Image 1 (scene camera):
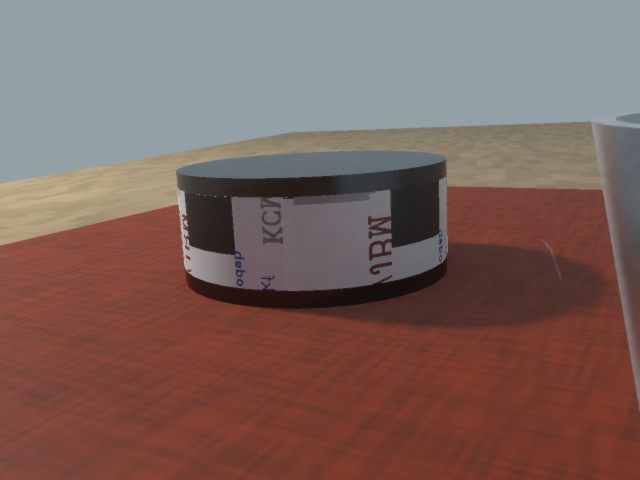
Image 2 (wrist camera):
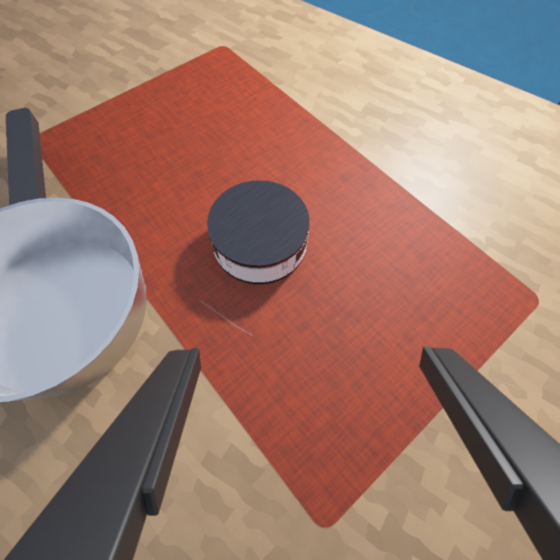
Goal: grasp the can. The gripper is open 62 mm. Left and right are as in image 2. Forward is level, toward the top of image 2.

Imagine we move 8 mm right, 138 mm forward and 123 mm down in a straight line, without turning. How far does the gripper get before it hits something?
All the way
